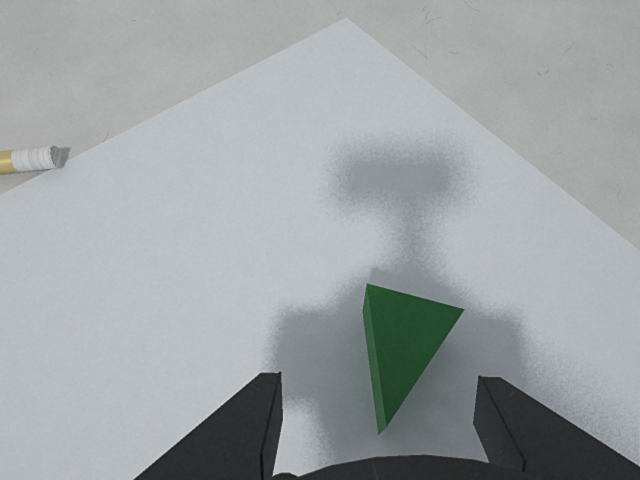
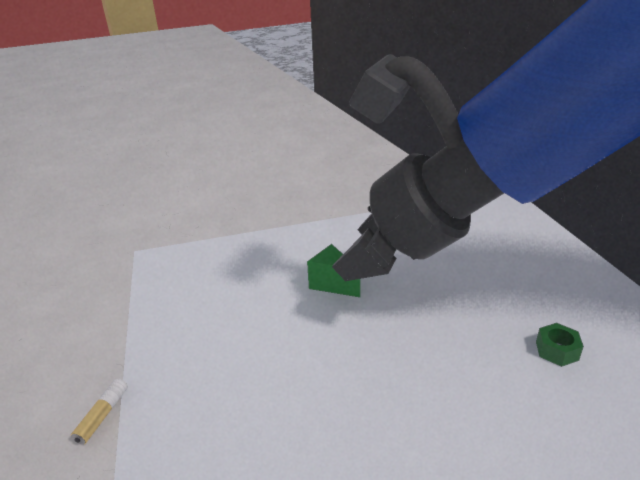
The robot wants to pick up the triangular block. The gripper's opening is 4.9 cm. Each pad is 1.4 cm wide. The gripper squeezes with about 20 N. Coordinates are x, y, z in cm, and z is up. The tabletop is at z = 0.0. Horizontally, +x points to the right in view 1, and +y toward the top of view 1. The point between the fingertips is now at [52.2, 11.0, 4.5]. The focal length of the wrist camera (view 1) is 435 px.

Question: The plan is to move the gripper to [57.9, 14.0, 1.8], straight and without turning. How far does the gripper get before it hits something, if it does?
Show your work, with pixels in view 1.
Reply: Path of the gripper's tip: [377, 397] to [533, 314]
Height above the table: 4.5 cm to 1.8 cm
After 3.4 cm, a finger hits the triangular block at [379, 364].
Answer: About 3.4 cm
